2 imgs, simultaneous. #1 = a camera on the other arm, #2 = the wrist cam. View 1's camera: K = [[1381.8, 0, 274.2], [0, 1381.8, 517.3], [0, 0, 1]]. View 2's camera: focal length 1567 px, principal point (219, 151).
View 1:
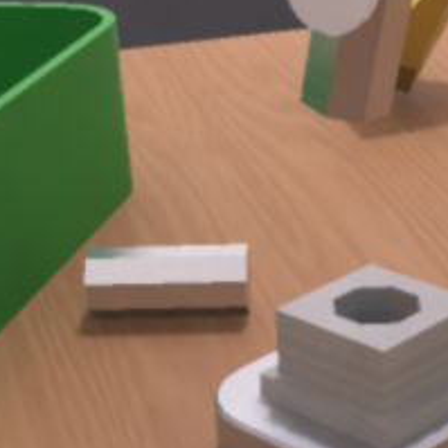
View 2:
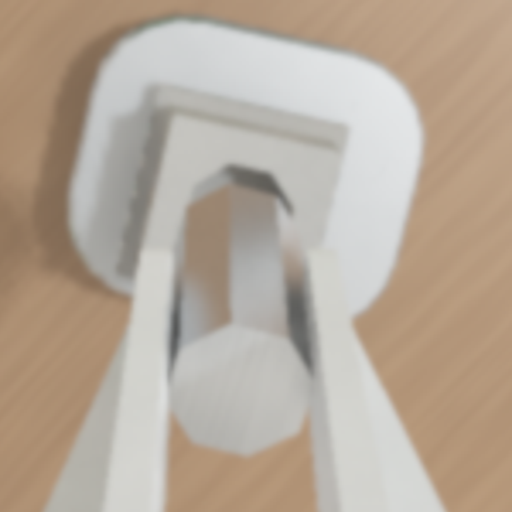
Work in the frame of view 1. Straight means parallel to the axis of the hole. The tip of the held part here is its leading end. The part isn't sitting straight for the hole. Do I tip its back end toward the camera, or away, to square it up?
Away
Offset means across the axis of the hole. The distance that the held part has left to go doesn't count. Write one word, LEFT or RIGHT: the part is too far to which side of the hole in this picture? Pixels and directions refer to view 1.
LEFT
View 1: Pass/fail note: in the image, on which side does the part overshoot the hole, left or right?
Left
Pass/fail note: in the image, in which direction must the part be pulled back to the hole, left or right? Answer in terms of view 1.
Right
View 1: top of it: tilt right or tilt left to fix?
left
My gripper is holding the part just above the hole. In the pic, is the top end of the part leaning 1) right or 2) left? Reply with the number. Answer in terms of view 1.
1
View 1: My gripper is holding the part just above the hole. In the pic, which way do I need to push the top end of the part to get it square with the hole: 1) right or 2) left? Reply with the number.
2
